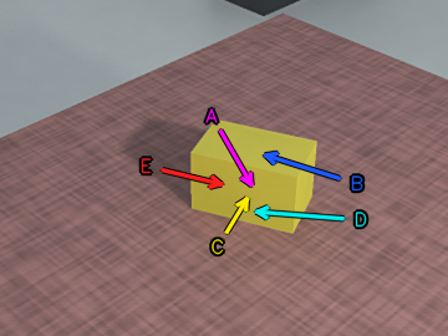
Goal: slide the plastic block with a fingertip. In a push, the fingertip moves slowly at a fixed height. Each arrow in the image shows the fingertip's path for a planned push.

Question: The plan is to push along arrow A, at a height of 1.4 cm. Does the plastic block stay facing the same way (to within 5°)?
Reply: No.
